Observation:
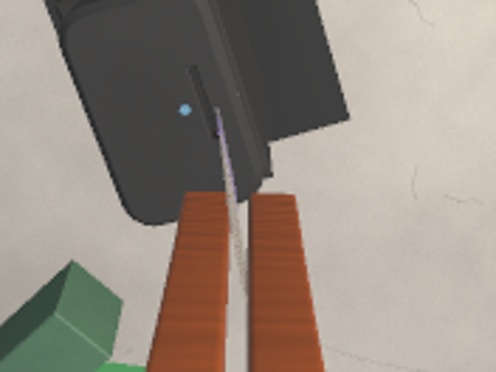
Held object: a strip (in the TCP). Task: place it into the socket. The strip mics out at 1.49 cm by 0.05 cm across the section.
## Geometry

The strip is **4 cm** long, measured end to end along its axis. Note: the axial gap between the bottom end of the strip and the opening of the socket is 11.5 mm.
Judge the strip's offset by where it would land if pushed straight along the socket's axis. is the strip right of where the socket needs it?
yes

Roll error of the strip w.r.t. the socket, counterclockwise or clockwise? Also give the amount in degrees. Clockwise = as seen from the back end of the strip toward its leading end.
6.5° clockwise

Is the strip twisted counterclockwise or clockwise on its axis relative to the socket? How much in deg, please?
6.5° clockwise

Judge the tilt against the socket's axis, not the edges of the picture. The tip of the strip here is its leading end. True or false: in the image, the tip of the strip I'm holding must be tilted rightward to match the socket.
True

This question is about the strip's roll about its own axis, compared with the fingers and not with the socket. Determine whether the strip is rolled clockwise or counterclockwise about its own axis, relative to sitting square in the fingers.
counterclockwise

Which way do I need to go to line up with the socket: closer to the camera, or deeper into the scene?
Closer to the camera.

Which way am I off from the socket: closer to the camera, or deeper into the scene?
Deeper into the scene.

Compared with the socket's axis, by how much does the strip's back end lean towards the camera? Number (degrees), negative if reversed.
1.4

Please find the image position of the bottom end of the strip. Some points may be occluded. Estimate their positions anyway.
[224, 145]

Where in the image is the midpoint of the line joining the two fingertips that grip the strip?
[239, 218]

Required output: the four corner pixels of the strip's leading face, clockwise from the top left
[215, 108], [218, 108], [233, 180], [231, 181]

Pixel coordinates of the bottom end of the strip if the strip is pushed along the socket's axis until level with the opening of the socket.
[225, 117]
